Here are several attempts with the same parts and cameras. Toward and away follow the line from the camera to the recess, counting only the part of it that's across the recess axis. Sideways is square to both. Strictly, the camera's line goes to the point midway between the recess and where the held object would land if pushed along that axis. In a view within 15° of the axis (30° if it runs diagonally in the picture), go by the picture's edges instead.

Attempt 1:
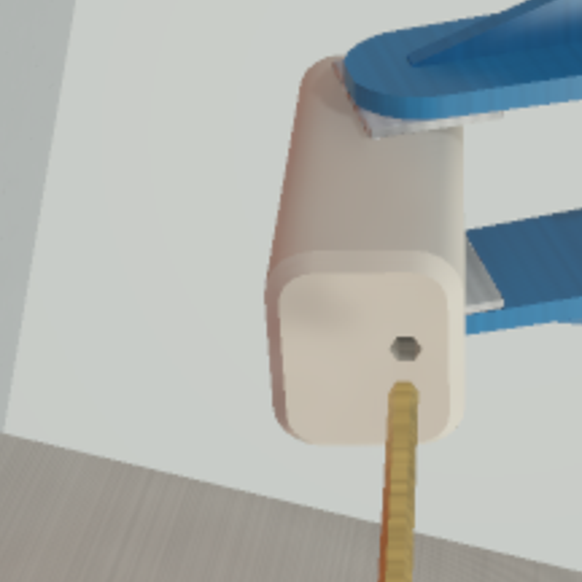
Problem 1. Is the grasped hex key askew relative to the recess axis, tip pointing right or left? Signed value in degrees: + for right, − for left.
0

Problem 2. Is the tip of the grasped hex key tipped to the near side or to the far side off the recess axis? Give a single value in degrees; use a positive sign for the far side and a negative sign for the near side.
0

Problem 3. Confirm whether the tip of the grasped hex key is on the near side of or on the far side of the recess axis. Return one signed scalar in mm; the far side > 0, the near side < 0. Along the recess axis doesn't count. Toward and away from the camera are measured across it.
0

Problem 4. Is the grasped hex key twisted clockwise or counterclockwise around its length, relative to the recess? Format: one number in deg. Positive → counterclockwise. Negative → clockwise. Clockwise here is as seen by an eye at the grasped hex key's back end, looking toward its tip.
0

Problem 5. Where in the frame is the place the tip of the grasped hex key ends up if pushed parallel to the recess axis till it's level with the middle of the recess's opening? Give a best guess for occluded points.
[405, 349]

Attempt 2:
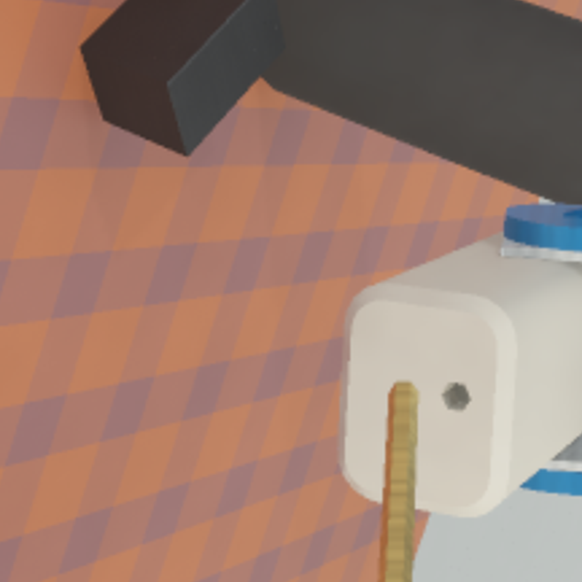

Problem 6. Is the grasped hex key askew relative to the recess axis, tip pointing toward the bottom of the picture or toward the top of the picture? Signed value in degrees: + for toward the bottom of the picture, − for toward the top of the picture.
-31

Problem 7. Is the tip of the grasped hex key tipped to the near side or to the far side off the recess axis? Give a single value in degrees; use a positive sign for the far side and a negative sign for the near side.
4

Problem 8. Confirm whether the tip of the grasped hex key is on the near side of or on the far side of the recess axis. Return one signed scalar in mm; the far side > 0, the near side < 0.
-3

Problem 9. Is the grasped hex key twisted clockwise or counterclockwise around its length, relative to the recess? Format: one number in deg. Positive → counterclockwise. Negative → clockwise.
0

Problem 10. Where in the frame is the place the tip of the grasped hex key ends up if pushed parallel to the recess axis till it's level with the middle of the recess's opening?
[458, 358]

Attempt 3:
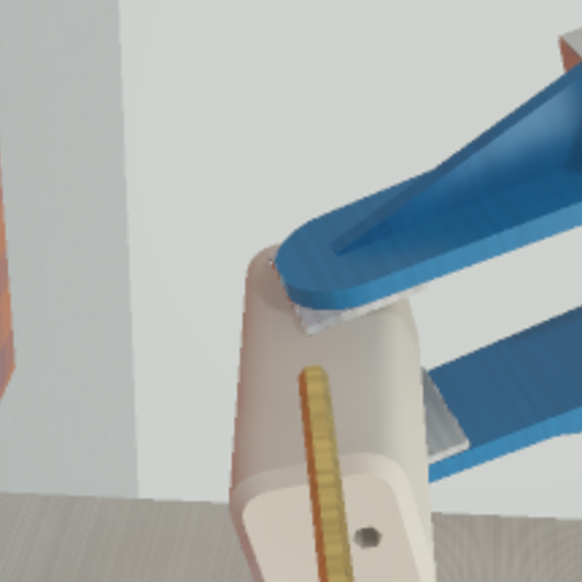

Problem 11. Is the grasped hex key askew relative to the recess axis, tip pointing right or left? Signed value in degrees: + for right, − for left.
-5

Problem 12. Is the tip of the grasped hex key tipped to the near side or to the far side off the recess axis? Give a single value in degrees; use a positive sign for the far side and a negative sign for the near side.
-2

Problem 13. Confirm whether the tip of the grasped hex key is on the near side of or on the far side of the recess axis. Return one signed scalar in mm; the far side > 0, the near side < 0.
-34

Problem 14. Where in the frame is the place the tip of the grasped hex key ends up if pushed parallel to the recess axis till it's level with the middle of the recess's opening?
[313, 316]

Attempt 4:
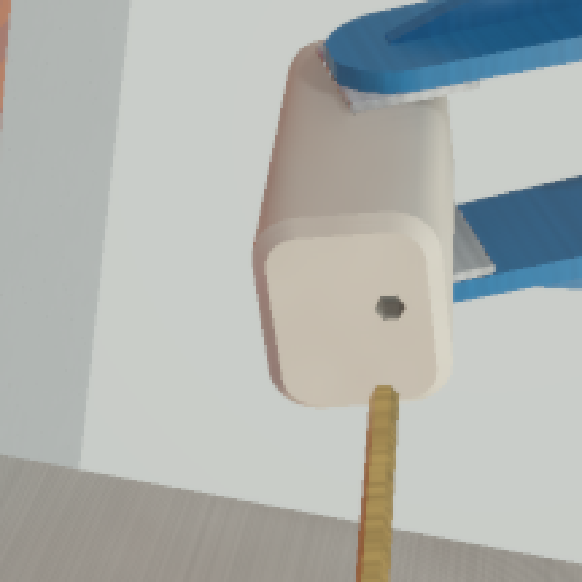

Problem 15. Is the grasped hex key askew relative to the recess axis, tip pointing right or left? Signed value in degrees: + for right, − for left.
0

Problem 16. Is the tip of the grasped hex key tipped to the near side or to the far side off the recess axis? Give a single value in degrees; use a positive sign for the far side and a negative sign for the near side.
0

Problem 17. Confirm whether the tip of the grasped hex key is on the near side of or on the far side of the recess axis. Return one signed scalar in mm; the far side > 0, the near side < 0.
0

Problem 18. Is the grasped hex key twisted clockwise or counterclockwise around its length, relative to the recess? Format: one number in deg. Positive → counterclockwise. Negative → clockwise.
0

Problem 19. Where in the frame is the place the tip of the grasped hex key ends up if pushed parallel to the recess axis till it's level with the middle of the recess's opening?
[390, 307]

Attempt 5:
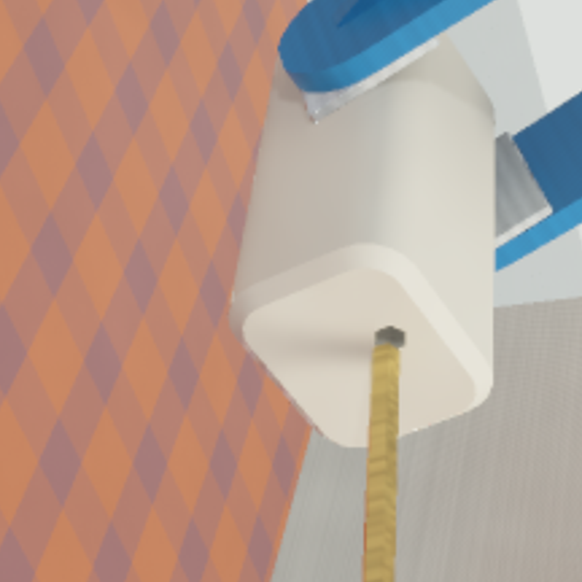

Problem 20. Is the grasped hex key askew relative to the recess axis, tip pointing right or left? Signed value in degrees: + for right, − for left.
-2

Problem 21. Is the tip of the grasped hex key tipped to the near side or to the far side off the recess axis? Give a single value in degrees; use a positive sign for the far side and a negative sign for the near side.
1

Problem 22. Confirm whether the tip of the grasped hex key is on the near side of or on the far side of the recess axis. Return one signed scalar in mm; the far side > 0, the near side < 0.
2

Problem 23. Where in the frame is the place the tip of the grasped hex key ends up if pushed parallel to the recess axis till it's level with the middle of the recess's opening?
[385, 351]

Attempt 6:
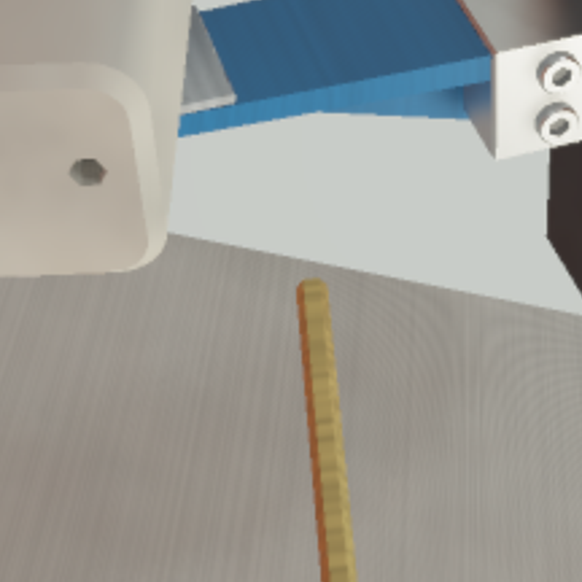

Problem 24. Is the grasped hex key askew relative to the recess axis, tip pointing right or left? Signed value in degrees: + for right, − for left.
-6

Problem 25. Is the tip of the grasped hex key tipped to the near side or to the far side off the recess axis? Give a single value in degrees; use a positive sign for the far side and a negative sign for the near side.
-12

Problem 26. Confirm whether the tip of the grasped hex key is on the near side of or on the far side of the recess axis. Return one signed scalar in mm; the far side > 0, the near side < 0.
10

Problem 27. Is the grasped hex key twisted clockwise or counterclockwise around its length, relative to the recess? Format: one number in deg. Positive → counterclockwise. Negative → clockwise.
0

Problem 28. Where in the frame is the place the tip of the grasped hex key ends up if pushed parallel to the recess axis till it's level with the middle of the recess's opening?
[311, 262]

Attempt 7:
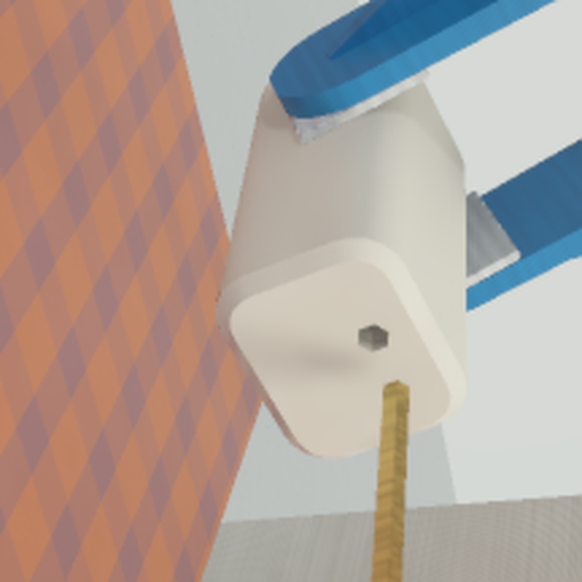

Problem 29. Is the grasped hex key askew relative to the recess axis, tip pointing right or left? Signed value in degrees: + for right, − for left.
0

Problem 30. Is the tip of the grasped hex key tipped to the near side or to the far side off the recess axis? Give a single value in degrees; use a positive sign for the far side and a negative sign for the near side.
0

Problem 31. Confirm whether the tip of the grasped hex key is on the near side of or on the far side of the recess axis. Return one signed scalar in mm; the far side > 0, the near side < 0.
4

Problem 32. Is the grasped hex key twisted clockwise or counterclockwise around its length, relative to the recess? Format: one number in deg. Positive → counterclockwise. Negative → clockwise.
-1

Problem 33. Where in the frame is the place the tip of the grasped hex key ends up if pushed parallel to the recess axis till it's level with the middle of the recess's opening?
[397, 368]

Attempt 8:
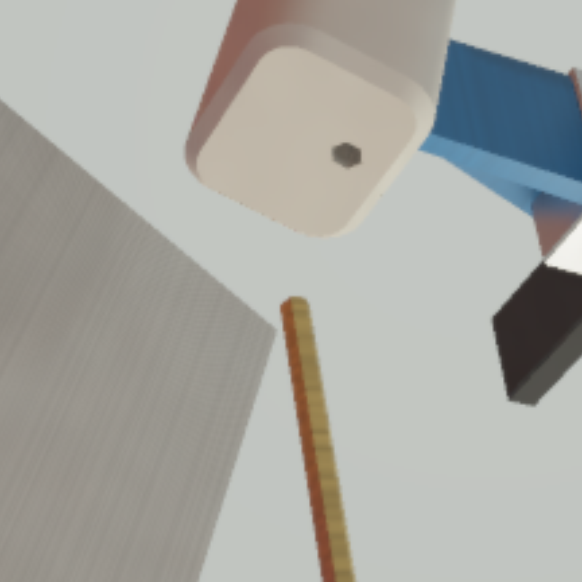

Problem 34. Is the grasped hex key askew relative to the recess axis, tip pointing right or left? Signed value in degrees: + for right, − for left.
-18

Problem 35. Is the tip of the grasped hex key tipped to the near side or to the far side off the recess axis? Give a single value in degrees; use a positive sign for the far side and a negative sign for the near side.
-5

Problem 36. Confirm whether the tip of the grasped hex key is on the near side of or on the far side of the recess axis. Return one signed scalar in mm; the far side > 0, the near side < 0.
4

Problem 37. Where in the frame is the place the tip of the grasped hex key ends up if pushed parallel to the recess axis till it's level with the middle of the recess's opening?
[325, 180]
